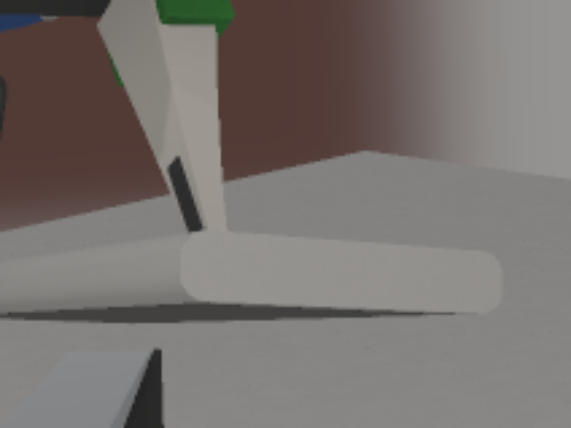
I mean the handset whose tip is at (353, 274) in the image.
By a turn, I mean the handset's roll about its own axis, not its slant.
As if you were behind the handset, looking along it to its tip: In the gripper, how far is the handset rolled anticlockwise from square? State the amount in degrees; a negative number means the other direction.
+8.1
